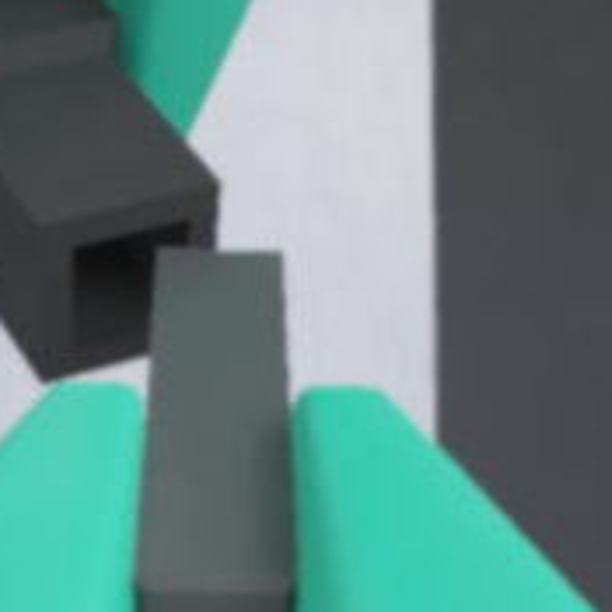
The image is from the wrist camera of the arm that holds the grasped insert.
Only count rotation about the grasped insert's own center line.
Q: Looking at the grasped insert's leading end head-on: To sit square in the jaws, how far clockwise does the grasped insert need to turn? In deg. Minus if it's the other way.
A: 0
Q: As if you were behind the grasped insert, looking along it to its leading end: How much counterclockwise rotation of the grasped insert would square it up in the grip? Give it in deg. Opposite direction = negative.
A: 0
